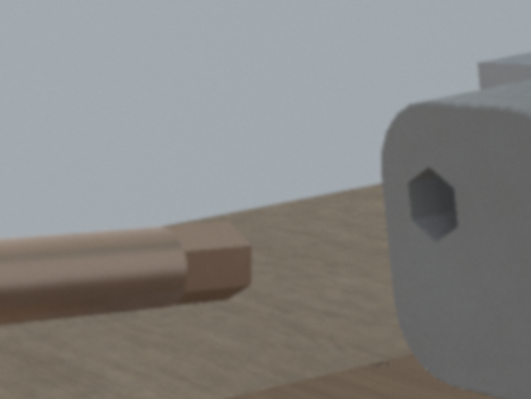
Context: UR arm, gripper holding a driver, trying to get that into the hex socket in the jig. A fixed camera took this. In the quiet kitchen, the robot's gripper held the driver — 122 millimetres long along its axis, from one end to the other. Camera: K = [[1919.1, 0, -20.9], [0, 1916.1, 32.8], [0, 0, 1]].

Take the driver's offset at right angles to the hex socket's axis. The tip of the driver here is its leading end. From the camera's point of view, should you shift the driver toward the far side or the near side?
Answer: The far side
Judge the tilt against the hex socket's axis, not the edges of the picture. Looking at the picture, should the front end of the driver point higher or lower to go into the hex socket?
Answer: higher
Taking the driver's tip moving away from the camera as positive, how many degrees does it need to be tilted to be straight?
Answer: -6.2°
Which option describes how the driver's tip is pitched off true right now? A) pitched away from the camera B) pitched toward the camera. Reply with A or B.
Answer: A
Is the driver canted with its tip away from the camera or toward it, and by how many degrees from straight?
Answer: Tip away from the camera, 6.2°
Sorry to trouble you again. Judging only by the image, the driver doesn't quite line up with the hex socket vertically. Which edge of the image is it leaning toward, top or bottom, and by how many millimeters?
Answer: Bottom, 0.9 mm
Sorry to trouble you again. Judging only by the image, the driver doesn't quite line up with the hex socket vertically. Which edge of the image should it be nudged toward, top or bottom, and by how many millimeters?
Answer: Top, 0.9 mm
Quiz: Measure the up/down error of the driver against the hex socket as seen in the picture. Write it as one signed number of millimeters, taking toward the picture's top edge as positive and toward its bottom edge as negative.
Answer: -0.9 mm
